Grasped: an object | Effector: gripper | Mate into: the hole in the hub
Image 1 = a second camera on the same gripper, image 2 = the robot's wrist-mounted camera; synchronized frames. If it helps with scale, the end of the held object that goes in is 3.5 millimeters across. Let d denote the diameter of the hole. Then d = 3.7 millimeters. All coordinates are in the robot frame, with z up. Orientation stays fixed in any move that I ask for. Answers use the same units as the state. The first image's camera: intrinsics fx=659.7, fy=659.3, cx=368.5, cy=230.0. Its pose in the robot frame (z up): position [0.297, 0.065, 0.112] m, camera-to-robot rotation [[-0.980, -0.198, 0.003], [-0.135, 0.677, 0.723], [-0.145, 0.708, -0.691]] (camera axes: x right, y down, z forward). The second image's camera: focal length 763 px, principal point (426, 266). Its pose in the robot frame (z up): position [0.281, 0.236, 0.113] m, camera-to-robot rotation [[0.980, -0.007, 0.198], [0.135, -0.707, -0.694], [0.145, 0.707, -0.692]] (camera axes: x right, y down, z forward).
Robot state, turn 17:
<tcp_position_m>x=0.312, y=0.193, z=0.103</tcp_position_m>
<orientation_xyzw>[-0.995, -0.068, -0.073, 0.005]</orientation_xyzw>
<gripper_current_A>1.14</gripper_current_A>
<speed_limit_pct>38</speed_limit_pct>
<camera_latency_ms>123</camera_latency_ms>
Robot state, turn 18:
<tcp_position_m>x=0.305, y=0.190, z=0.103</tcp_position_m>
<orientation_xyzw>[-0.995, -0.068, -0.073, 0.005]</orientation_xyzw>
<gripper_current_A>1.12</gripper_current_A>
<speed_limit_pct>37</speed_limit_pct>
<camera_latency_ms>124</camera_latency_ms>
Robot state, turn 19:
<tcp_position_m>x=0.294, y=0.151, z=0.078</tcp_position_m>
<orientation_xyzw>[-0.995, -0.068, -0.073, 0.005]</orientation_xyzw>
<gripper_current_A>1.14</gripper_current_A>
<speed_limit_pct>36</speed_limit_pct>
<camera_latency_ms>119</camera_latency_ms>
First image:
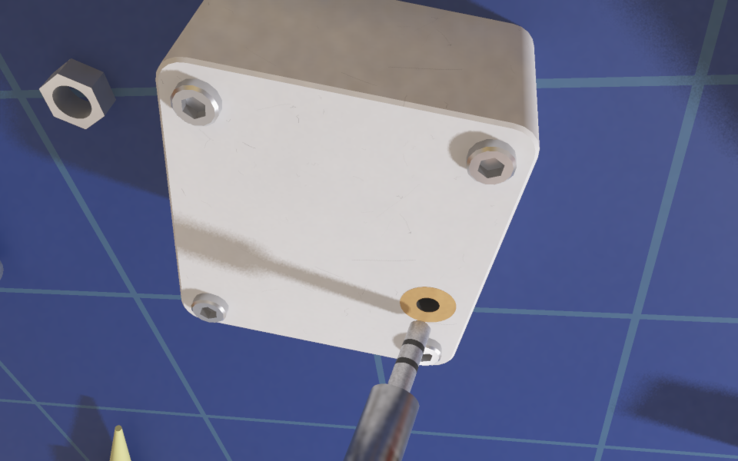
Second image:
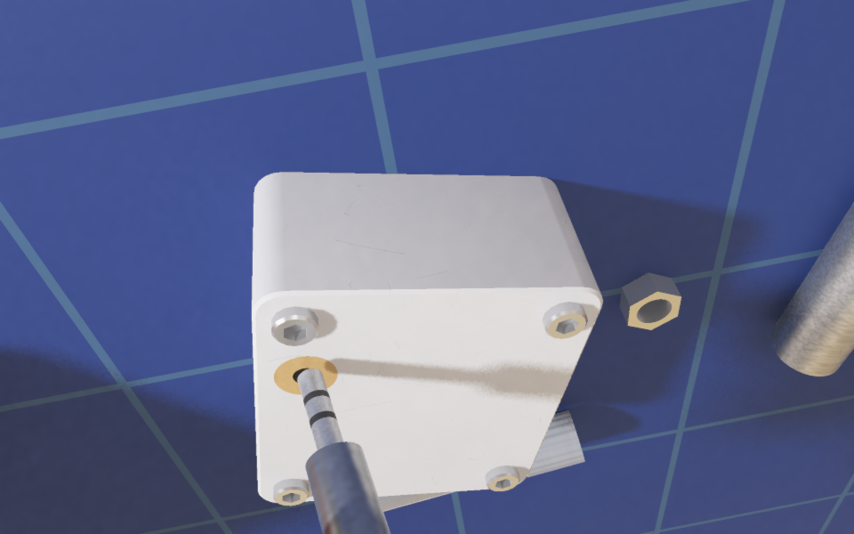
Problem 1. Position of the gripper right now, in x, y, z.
x=0.294, y=0.151, z=0.078

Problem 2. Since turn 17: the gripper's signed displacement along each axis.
x=-0.018, y=-0.042, z=-0.025

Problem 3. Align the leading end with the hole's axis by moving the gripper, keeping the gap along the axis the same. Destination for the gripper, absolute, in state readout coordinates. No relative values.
x=0.294, y=0.148, z=0.078

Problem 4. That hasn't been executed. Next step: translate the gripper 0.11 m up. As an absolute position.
x=0.294, y=0.151, z=0.188
